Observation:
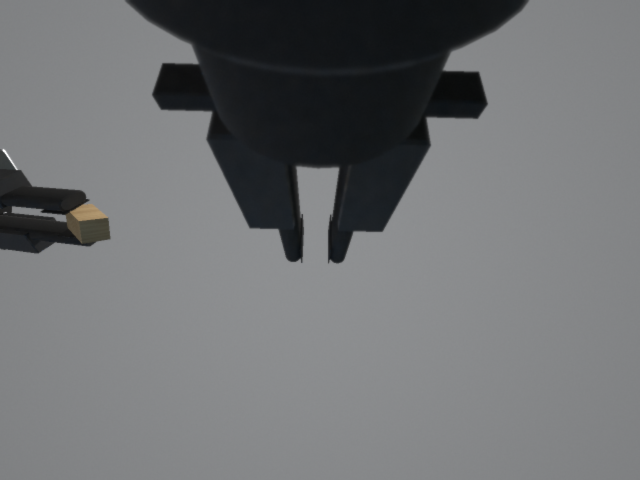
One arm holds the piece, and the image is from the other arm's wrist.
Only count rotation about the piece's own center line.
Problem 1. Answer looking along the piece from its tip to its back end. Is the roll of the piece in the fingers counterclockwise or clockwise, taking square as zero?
Clockwise

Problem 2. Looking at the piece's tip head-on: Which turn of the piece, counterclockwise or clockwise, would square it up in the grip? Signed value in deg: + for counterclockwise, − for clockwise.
19

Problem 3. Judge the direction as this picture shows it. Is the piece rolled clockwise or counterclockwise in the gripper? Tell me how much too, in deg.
19 deg clockwise
